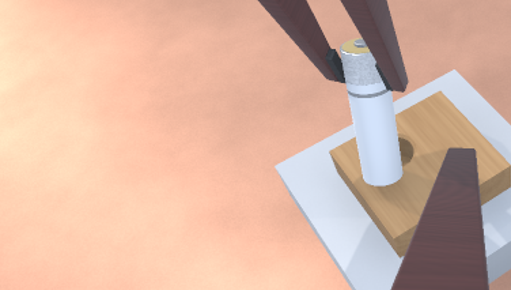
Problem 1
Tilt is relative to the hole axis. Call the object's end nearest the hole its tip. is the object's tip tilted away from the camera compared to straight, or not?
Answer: no
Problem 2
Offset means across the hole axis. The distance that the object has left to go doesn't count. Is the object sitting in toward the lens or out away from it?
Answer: in
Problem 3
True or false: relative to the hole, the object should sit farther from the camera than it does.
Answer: True
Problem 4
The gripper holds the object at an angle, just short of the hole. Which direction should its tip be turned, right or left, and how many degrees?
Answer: Right, 6 degrees
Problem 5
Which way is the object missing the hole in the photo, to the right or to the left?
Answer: It's missing it to the left.
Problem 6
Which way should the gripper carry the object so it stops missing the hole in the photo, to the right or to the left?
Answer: It should carry it to the right.
